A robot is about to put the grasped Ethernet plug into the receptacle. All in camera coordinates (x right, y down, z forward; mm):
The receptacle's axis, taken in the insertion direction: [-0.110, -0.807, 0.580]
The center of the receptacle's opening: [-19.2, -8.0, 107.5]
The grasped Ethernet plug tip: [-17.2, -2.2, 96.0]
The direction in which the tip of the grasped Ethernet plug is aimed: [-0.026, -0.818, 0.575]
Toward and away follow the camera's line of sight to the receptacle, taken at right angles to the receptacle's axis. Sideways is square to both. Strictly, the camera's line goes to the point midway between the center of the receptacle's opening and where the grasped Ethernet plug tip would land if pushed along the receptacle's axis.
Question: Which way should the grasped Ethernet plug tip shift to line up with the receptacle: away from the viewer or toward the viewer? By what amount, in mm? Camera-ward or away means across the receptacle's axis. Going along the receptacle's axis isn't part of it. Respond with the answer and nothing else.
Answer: away, 6.0 mm

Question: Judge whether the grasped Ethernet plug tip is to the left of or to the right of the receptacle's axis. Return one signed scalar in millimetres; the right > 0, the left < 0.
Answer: -0.1

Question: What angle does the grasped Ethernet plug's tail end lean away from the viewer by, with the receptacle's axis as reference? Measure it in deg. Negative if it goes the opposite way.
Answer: 1
